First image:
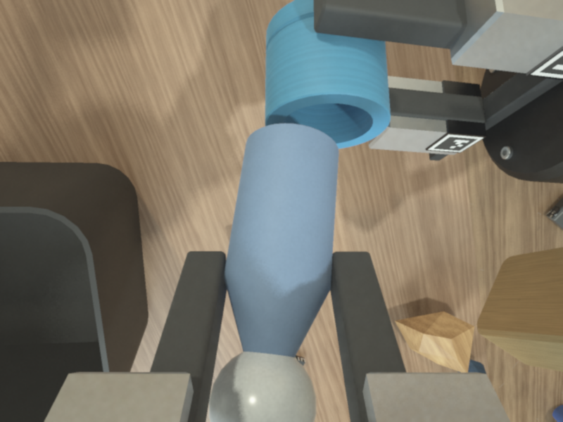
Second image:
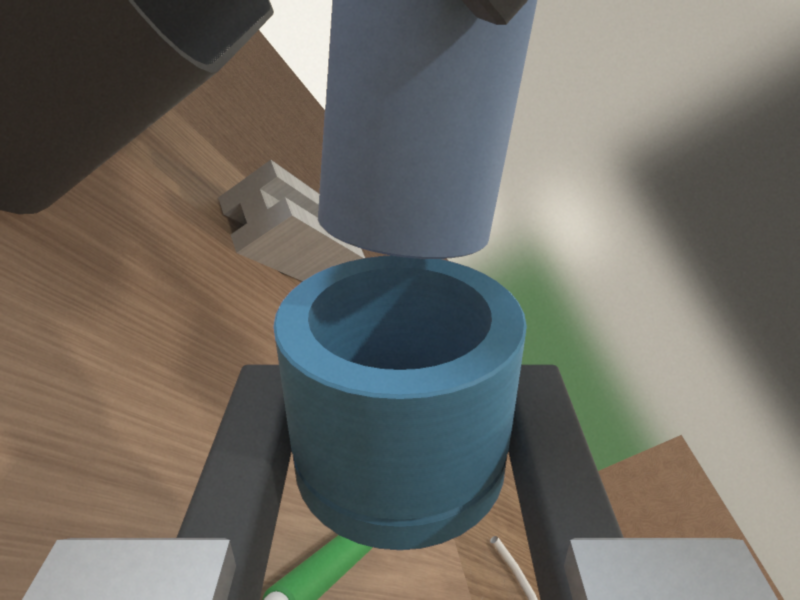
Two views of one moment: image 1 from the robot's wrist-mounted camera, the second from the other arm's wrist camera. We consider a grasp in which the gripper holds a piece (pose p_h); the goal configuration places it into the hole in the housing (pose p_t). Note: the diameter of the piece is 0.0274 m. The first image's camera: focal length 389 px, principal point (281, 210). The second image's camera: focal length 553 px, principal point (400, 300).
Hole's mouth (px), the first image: (326, 126)
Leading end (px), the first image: (292, 149)
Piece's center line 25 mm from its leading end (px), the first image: (283, 229)
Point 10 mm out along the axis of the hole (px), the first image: (327, 156)
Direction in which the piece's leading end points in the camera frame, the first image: [0.11, -0.92, 0.38]
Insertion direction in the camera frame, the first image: [0.00, -0.97, 0.24]
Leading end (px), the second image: (403, 228)
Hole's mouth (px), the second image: (399, 311)
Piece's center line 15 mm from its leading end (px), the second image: (416, 132)
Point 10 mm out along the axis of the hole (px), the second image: (399, 253)
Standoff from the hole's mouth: 8.7 mm
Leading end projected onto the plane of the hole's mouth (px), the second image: (403, 276)
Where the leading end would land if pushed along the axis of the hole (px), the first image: (292, 122)

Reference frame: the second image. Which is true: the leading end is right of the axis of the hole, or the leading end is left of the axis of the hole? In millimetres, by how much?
0.5 mm right

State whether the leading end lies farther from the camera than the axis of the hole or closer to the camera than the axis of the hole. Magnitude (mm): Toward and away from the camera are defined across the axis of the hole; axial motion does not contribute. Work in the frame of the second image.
10.9 mm farther

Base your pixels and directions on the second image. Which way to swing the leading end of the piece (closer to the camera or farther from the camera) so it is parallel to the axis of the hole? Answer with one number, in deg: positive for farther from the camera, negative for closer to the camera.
8

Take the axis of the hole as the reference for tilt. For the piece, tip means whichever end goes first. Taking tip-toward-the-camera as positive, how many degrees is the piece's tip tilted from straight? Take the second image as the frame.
8 degrees

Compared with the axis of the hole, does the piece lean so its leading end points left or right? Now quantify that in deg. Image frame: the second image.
7° left

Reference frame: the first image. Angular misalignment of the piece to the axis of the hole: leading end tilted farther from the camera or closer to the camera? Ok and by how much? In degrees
9° farther

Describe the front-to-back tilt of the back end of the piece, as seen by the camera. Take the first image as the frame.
Leaning toward the camera
